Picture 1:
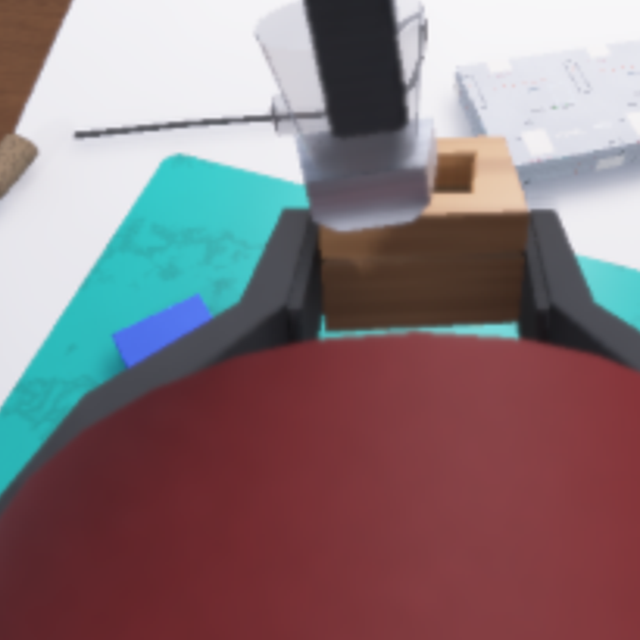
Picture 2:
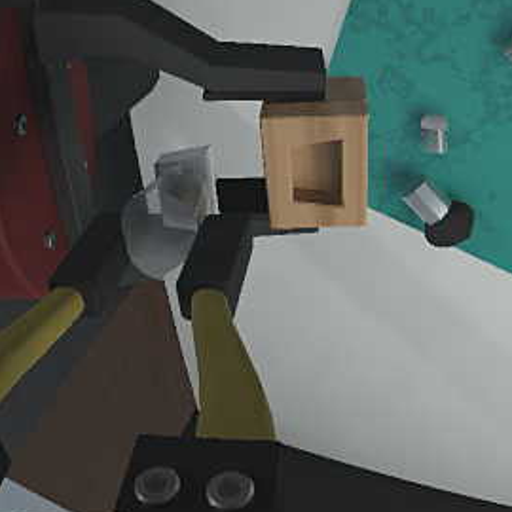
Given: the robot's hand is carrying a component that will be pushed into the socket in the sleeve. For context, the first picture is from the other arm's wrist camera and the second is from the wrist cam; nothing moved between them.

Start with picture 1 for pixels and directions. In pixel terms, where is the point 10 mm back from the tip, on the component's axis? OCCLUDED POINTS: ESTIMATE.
(363, 145)
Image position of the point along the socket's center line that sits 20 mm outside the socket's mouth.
(423, 61)
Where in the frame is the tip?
(375, 210)
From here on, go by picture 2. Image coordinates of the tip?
(194, 176)
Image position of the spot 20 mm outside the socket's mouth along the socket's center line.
(314, 225)
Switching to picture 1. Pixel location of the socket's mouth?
(421, 172)
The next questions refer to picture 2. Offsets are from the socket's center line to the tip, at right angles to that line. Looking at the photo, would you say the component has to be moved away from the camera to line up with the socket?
Yes
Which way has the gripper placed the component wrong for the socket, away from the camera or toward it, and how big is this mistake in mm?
Toward the camera, 1.3 mm.
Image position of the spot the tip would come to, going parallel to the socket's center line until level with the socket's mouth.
(202, 151)
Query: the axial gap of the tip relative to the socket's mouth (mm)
10.8
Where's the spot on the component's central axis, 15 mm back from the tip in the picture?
(177, 207)
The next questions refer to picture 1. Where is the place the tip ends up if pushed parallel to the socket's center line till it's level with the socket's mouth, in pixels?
(376, 275)
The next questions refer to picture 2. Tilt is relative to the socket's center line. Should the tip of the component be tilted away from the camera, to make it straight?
No
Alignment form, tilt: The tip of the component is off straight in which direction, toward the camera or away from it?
The tip is off straight by 7° away from the camera.
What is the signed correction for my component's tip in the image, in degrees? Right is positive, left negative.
-4°
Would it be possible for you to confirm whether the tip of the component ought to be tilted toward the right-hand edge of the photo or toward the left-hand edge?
It ought to be tilted toward the left-hand edge.
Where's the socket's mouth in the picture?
(316, 175)
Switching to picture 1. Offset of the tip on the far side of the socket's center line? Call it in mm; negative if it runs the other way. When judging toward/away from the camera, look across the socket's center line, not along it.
-27.2
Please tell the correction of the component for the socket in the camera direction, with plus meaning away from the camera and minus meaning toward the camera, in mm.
+27.2 mm
